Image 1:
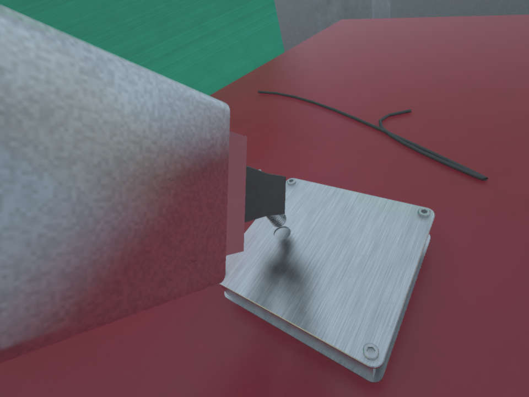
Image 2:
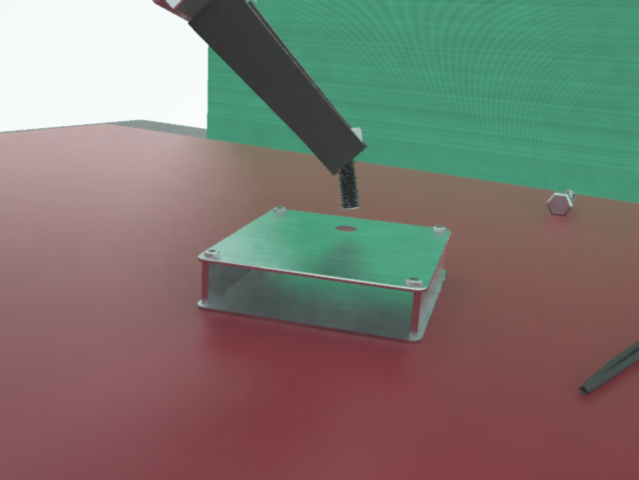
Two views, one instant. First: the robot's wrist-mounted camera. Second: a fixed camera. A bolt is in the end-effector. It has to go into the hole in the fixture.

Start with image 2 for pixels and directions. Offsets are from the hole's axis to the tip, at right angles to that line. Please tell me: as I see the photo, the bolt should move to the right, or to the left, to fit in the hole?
To the left
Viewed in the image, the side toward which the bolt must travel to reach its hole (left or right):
Left
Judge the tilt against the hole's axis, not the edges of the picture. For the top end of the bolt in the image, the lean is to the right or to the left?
left
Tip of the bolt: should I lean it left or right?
Left.
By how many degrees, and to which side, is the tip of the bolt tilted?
10° to the right
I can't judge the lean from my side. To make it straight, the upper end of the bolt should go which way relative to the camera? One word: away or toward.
toward
